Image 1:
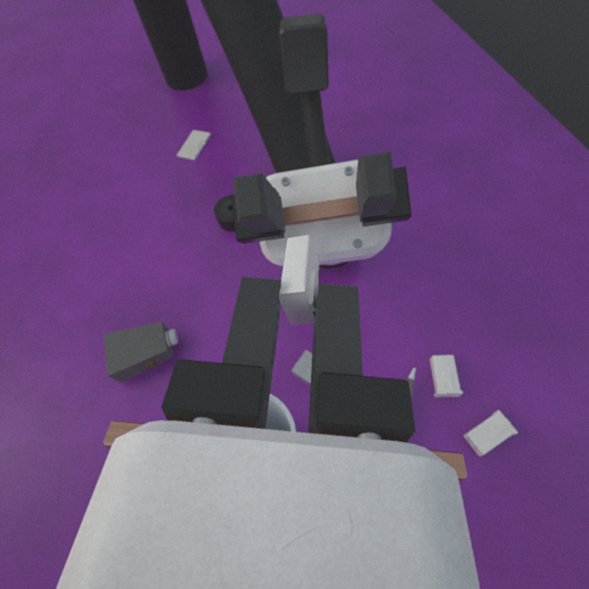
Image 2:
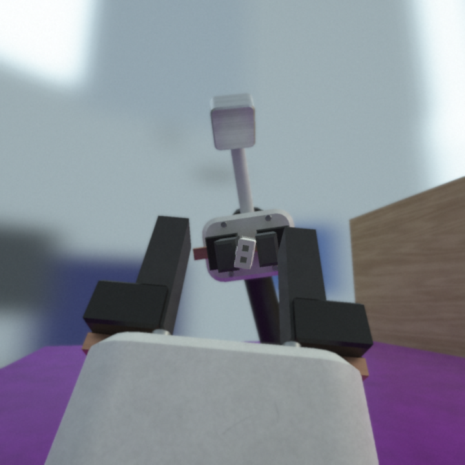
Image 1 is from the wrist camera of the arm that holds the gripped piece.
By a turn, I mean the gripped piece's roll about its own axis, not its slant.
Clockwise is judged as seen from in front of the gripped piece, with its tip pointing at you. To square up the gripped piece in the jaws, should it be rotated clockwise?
No
